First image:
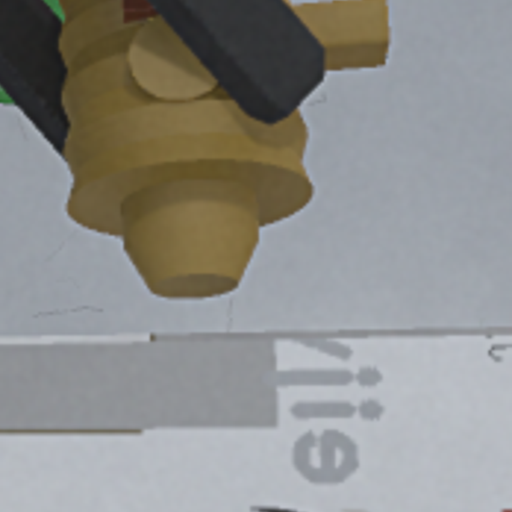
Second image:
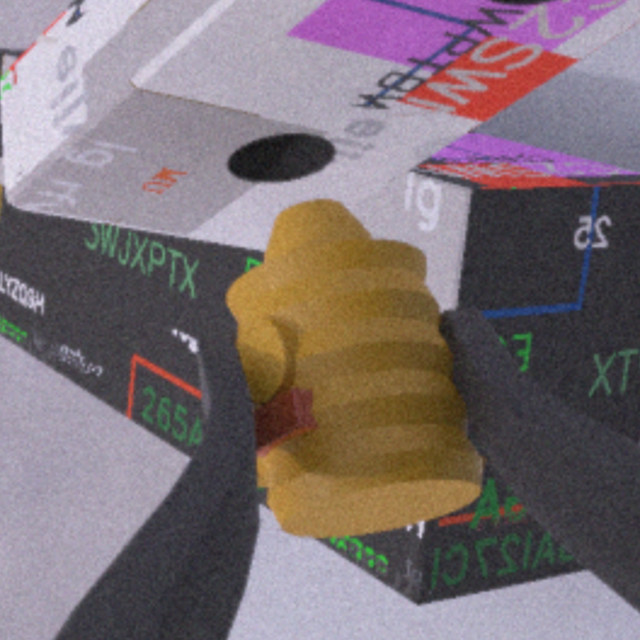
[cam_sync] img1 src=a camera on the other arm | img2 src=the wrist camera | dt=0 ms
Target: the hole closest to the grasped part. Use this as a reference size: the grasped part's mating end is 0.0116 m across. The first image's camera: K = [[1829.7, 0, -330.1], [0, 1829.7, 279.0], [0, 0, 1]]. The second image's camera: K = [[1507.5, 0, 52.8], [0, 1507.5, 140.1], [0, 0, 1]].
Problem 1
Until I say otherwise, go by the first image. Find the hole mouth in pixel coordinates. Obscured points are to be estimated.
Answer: (249, 389)
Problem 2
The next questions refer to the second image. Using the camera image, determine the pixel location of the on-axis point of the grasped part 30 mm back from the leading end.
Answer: (375, 490)
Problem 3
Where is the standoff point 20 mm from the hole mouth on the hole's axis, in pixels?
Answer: (307, 326)
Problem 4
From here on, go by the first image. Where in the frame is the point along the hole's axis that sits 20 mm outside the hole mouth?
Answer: (241, 167)
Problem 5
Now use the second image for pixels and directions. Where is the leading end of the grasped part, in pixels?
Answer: (309, 214)
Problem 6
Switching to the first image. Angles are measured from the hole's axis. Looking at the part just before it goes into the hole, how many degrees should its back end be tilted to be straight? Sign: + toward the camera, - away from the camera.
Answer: +3°
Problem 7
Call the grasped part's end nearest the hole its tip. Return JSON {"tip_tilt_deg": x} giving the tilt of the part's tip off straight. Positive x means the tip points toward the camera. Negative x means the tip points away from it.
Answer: {"tip_tilt_deg": 3}
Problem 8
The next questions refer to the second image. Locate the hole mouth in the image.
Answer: (281, 159)
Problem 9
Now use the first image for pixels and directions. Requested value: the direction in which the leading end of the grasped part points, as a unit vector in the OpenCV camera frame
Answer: [-0.02, 0.95, -0.30]
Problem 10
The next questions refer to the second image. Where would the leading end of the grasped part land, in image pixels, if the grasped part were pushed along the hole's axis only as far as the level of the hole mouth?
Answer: (297, 140)
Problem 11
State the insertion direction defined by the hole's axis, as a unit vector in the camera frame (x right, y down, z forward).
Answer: [-0.07, -0.88, 0.47]
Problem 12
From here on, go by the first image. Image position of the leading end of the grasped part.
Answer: (193, 286)
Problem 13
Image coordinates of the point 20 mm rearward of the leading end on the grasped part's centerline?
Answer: (179, 75)
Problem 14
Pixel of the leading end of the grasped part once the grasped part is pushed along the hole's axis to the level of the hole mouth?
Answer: (196, 388)
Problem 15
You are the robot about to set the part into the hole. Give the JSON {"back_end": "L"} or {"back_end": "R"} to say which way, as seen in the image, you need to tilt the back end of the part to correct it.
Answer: {"back_end": "R"}
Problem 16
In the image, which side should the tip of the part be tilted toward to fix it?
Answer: Left
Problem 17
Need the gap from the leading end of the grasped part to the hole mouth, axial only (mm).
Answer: 9.0 mm
